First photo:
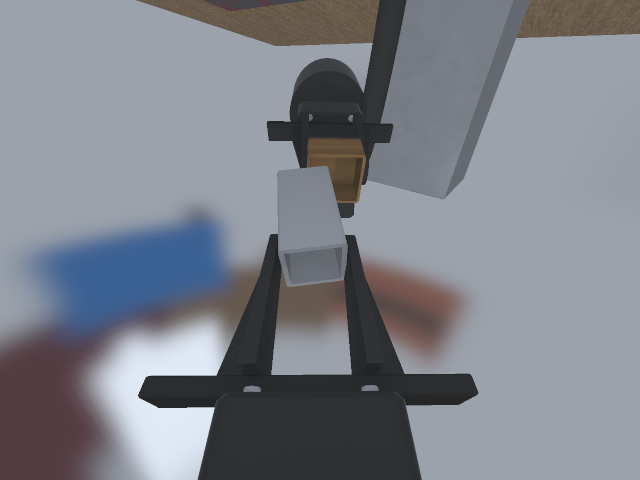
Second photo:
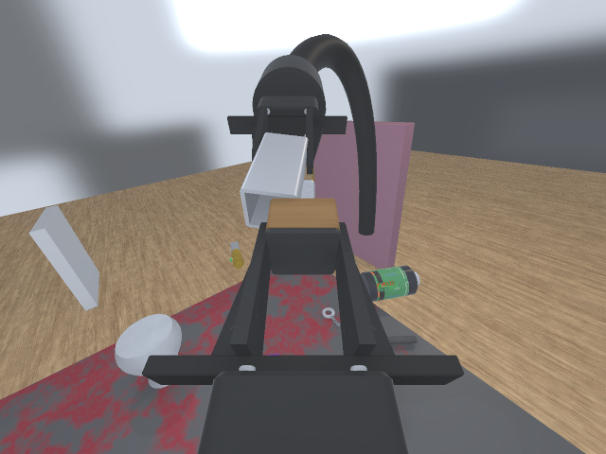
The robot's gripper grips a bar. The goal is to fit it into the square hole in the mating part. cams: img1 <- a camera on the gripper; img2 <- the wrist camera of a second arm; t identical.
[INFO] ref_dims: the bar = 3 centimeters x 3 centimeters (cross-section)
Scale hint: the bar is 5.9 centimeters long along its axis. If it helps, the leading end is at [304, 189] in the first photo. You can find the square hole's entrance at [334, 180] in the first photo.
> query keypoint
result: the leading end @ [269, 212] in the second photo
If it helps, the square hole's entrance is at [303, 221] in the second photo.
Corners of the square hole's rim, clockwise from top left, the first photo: [310, 156], [363, 157], [356, 200], [310, 200]
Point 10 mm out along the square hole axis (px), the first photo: [335, 189]
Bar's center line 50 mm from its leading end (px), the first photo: [312, 251]
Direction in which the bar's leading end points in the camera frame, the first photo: [-0.12, -0.75, 0.65]
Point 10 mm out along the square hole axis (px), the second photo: [303, 210]
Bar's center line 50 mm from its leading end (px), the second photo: [283, 161]
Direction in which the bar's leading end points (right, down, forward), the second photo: [-0.11, 0.75, -0.65]
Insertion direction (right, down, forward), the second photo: [0.00, 0.71, -0.70]
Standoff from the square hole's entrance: 0.26 cm
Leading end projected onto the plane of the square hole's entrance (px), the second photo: [269, 215]
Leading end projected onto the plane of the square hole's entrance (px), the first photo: [304, 186]
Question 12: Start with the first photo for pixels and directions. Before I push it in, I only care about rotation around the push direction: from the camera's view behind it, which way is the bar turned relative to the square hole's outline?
Counterclockwise
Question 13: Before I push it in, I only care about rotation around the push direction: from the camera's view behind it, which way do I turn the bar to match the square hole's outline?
Clockwise
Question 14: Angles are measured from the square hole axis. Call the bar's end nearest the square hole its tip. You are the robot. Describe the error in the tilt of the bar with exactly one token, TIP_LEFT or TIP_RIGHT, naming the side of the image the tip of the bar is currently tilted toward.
TIP_LEFT
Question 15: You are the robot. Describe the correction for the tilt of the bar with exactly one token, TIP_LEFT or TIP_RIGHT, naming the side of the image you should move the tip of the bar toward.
TIP_RIGHT
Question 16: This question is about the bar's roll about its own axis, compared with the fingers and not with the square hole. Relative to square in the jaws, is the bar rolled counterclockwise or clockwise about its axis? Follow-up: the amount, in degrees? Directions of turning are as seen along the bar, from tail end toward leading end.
Counterclockwise, 4°
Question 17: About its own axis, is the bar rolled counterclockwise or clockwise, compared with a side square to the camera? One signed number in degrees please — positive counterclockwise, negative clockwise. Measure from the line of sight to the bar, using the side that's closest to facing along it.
-1
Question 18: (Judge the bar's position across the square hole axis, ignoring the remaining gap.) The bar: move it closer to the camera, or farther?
Closer
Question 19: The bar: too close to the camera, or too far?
Too far
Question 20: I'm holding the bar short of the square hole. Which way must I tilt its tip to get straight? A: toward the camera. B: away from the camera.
B
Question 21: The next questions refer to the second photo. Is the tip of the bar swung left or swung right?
It's swung left.
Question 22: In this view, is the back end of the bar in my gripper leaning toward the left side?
No
